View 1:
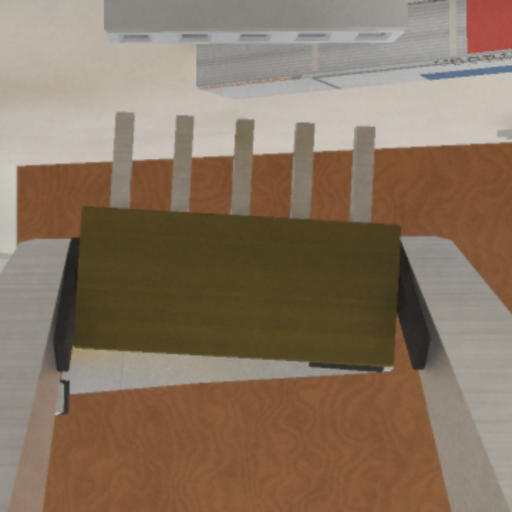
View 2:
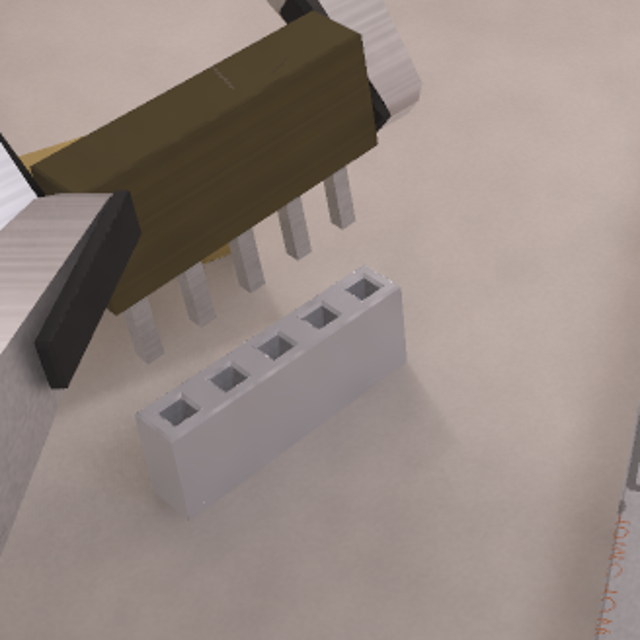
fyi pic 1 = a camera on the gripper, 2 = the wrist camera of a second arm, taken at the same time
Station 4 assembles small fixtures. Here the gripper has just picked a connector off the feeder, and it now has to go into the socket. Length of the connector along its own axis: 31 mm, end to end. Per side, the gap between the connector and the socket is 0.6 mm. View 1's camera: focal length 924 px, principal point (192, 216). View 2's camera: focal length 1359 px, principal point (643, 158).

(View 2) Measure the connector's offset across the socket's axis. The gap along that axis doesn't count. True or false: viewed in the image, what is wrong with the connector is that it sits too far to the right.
False
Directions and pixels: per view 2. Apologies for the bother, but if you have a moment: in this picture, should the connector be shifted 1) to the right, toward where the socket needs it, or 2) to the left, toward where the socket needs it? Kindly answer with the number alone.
1
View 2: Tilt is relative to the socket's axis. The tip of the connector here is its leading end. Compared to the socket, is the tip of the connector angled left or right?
Right.
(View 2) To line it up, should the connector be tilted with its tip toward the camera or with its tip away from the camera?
Tilt it 2° with its tip toward the camera.
